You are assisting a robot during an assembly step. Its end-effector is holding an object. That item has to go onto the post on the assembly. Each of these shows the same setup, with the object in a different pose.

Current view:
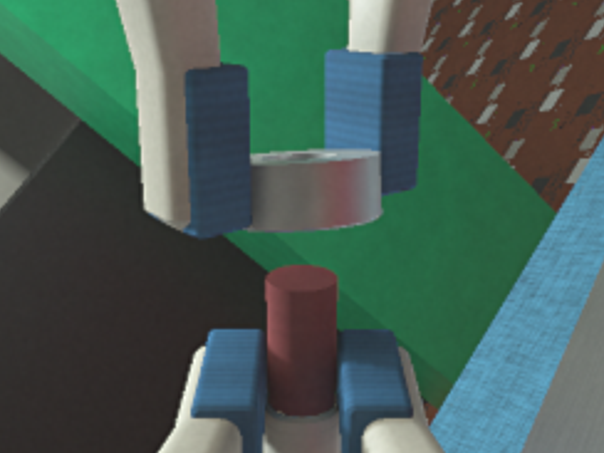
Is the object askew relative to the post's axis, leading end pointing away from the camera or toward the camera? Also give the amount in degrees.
Toward, 8°
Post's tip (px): [302, 277]
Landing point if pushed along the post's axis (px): [302, 270]
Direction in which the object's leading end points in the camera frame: [0.05, 0.99, 0.16]

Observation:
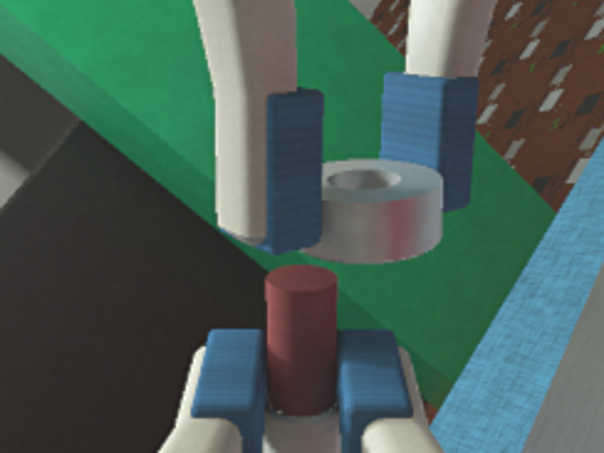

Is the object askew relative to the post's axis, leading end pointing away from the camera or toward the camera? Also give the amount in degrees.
Away, 2°
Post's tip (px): [302, 277]
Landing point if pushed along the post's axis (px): [364, 260]
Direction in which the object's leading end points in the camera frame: [0.04, 0.95, 0.32]

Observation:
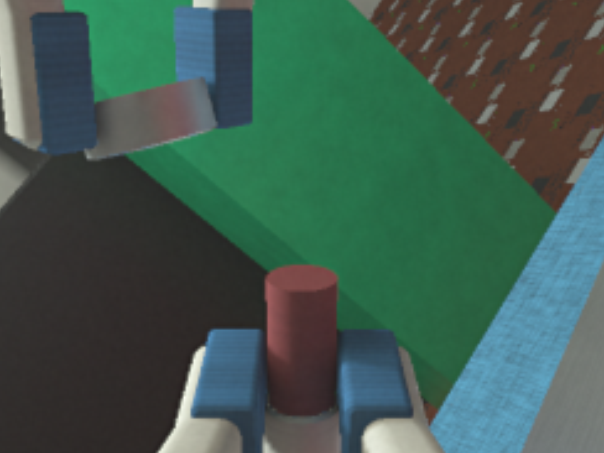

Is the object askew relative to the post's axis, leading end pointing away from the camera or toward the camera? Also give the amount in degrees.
Toward, 7°
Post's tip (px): [302, 277]
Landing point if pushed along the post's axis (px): [158, 220]
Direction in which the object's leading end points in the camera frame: [0.24, 0.95, 0.19]

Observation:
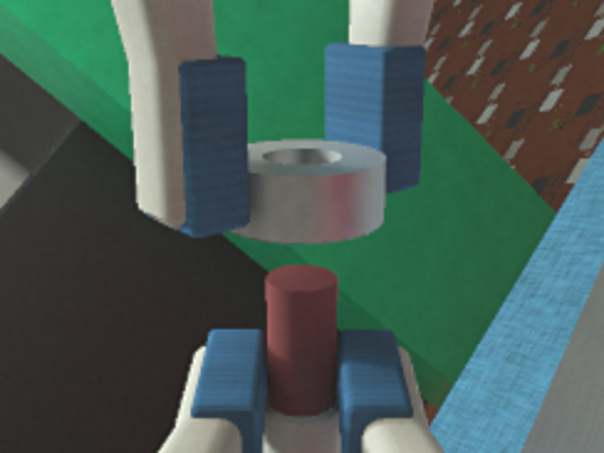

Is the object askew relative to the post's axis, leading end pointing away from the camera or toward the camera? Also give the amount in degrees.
0°
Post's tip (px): [302, 277]
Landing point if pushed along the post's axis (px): [302, 277]
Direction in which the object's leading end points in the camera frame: [0.00, 0.96, 0.30]

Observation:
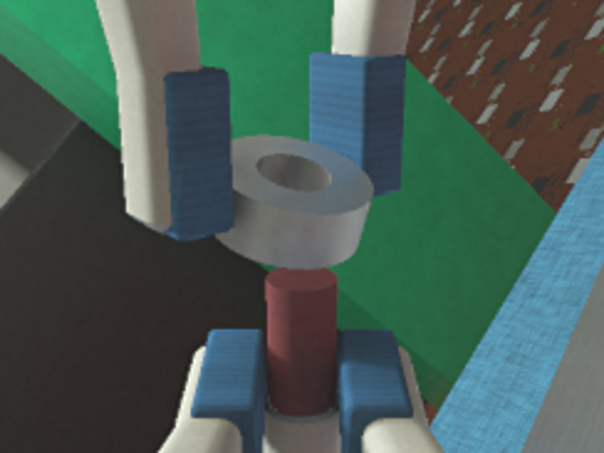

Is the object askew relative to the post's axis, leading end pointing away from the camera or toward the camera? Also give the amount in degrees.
Away, 13°
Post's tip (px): [302, 277]
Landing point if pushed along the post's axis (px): [282, 267]
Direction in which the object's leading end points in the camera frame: [-0.21, 0.85, 0.49]

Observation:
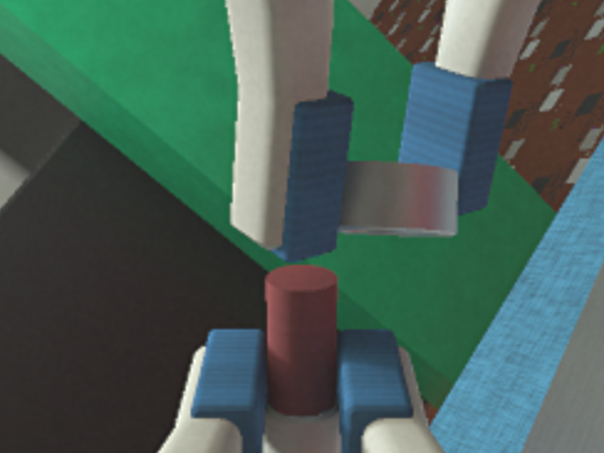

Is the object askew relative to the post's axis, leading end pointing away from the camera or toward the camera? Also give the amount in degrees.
Toward, 20°
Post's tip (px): [302, 277]
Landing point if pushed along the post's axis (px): [374, 269]
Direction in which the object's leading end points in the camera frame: [-0.05, 1.00, -0.05]
